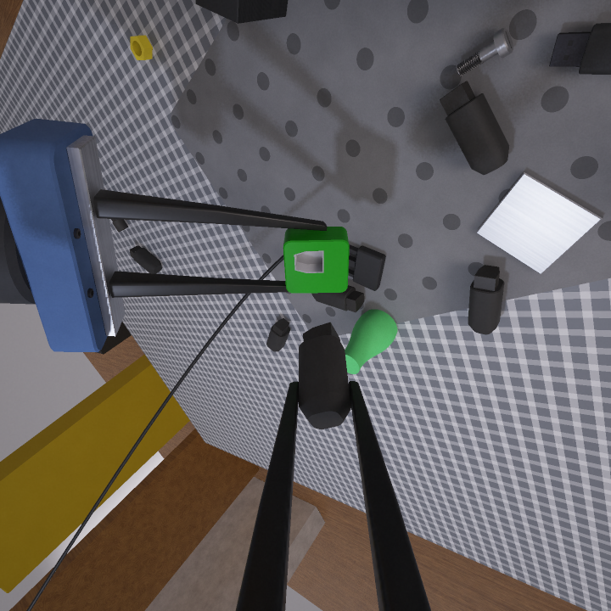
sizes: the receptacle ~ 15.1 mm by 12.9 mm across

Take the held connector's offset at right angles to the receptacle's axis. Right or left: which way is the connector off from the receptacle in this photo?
It's off to the right.

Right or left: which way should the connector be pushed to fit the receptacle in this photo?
It should be pushed to the left.

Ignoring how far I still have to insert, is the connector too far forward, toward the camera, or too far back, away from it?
It's too far back.

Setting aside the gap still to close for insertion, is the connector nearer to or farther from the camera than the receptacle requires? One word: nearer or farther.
farther

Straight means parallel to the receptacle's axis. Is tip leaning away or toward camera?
toward

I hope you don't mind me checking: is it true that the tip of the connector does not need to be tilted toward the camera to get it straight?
Yes

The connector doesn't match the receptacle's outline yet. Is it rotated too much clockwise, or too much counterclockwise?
It's rotated too much counterclockwise.

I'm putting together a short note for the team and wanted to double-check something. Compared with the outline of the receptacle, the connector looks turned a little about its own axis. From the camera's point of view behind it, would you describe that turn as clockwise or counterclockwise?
Counterclockwise

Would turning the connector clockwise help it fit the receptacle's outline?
Yes.
